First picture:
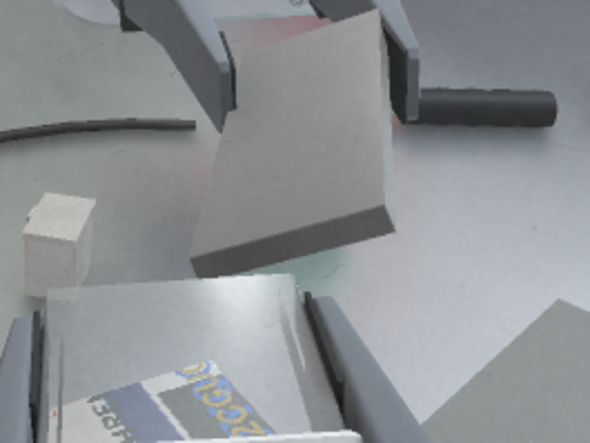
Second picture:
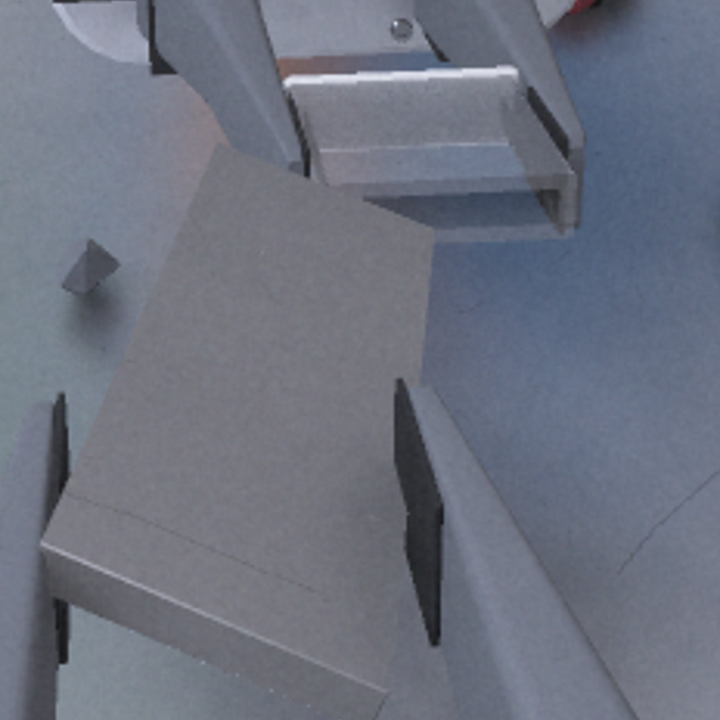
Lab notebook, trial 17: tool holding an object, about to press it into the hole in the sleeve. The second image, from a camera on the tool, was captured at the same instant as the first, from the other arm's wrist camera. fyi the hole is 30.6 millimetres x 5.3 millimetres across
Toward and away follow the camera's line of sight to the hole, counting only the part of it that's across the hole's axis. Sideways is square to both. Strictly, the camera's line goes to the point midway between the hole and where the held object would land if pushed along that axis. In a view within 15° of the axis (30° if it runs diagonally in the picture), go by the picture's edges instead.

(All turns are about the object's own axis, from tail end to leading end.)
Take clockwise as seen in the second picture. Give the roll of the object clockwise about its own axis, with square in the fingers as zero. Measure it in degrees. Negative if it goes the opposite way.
20.7
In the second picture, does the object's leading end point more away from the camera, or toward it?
away
